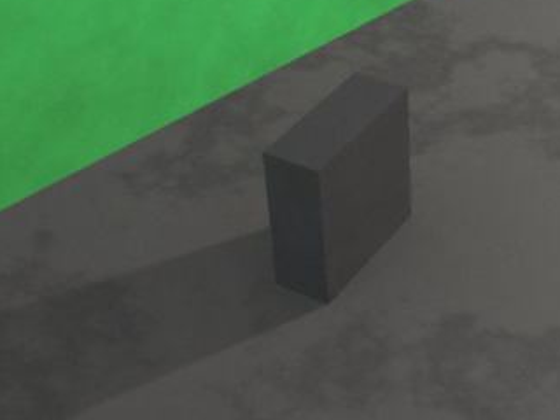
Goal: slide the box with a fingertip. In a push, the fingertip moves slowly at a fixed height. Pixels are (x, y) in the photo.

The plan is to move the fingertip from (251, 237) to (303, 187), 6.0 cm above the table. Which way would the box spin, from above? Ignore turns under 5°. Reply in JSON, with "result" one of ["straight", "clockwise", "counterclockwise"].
{"result": "straight"}
